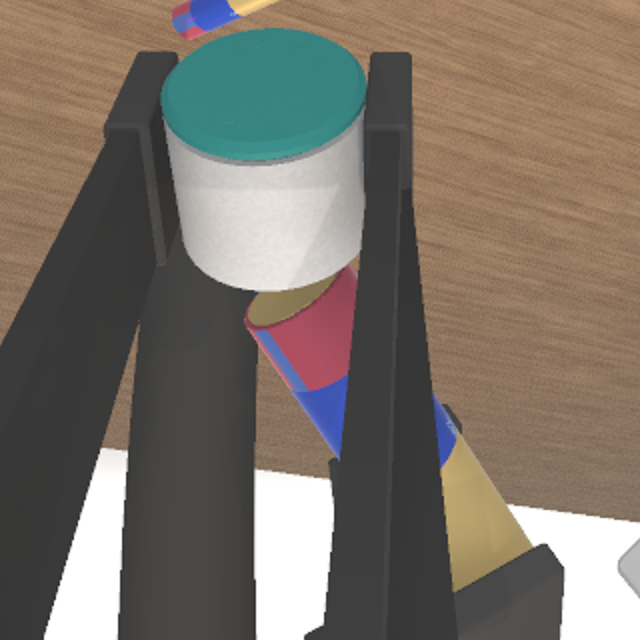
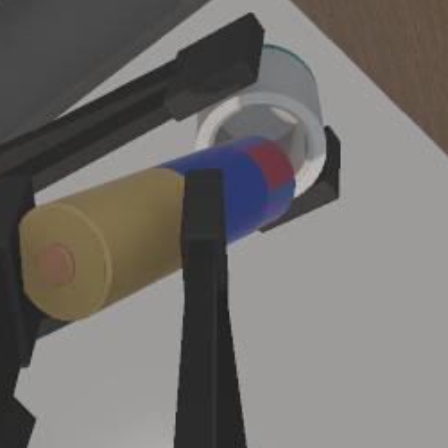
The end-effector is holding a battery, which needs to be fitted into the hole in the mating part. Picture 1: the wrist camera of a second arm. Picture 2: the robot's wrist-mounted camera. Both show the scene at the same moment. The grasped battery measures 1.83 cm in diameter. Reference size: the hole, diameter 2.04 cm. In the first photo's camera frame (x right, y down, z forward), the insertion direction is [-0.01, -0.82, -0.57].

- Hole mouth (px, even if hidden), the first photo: [277, 221]
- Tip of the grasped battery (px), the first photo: [293, 287]
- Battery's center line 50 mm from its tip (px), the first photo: [450, 521]
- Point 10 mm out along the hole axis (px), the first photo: [282, 269]
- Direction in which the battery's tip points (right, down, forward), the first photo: [-0.49, -0.83, -0.27]
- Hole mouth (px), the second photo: [261, 151]
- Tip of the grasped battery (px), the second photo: [255, 179]
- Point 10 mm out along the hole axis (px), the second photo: [262, 175]
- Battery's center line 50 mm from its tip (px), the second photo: [115, 238]
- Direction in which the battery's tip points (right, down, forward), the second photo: [0.47, -0.18, 0.87]
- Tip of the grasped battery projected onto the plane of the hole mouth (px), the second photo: [253, 147]
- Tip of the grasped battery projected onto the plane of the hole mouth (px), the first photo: [287, 225]

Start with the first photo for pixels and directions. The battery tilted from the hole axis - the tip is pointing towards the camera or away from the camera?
Away

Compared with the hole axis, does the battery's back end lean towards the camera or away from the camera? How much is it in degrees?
Towards, 21°

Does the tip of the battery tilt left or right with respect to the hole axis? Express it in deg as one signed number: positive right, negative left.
-26

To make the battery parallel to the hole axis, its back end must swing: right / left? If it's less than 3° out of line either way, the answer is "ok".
Left

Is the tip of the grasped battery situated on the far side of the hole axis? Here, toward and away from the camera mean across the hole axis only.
No

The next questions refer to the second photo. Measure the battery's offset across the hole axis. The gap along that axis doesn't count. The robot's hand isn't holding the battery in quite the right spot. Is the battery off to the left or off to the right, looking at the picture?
It's off to the left.

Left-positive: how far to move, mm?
-1.5 mm
